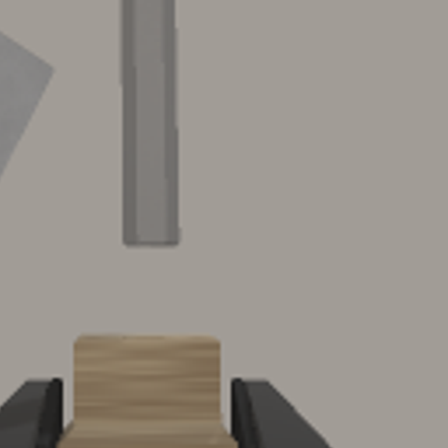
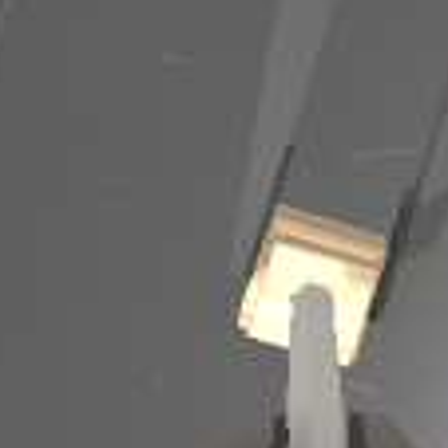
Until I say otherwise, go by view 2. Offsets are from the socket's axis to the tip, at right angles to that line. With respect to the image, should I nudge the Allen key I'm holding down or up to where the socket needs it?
down

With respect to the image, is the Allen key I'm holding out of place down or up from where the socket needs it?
up
